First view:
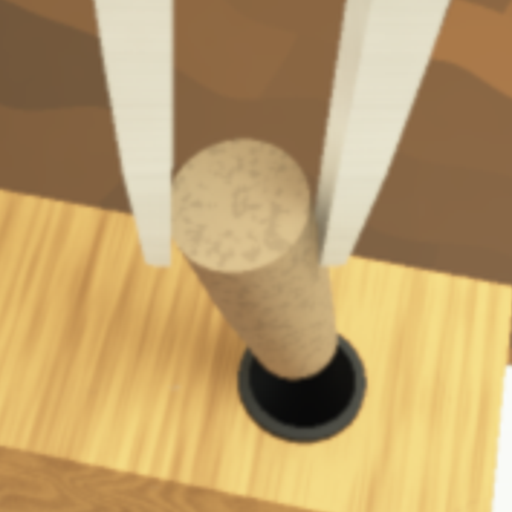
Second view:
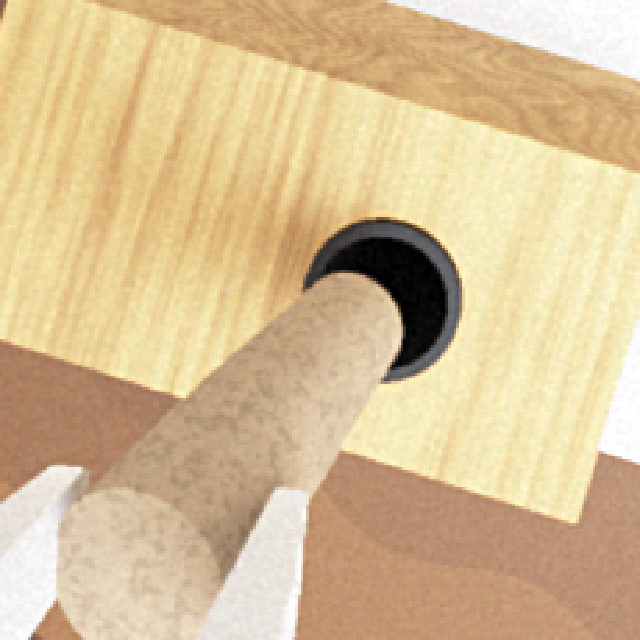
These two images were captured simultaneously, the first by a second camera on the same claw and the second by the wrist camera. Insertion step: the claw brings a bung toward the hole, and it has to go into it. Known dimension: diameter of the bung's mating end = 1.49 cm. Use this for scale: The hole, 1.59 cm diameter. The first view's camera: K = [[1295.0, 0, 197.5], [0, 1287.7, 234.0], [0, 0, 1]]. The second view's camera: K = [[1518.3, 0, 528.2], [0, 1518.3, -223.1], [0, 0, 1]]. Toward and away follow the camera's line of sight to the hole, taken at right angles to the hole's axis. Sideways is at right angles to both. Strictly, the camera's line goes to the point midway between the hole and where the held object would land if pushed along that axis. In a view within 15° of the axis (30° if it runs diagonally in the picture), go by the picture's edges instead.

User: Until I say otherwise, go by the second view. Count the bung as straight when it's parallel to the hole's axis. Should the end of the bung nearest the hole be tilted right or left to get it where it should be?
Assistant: left

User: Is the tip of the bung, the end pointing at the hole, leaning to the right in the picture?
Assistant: Yes

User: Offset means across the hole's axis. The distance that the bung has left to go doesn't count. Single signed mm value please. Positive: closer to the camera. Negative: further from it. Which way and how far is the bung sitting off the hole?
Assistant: 0.8

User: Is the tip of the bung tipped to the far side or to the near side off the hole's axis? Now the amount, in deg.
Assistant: near side, 11 degrees

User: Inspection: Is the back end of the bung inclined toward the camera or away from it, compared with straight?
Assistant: The back end is inclined 11° away from the camera.

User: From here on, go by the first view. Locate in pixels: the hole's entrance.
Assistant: (302,378)

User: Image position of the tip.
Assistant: (295,337)

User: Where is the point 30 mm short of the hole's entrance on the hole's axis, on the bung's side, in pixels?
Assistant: (324,281)

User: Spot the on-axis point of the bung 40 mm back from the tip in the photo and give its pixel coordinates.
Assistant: (246,225)

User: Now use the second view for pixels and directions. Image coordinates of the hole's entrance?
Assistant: (381,303)

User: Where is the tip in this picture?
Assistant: (351,324)

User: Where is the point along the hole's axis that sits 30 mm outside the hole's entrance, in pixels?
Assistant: (340,412)

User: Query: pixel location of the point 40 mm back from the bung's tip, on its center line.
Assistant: (171,538)

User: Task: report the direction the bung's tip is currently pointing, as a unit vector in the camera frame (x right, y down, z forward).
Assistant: [0.27, -0.11, 0.96]

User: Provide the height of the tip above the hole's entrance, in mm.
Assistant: 10.8 mm

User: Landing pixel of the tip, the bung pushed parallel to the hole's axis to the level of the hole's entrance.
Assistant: (365,289)

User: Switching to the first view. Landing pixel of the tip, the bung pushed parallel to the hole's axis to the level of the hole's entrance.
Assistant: (288,369)
